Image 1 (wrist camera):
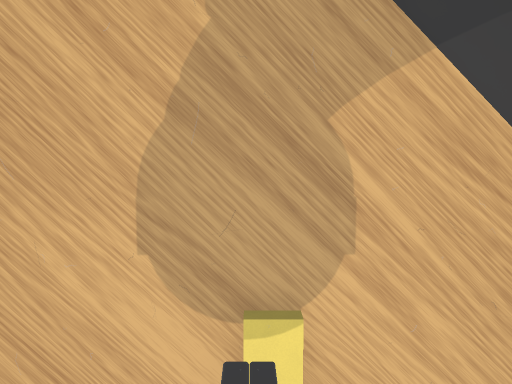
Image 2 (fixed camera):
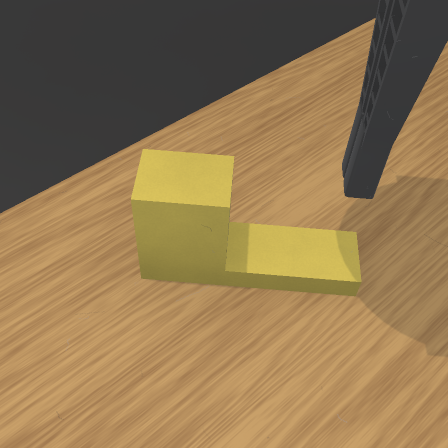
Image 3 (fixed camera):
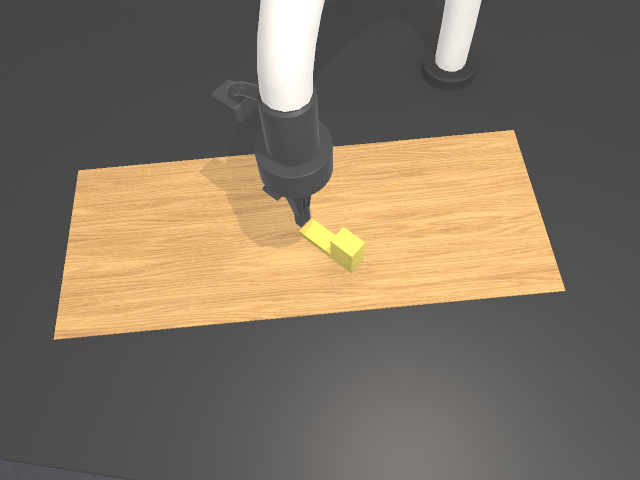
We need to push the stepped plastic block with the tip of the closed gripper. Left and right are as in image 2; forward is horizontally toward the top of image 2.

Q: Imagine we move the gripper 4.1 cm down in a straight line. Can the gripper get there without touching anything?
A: No.
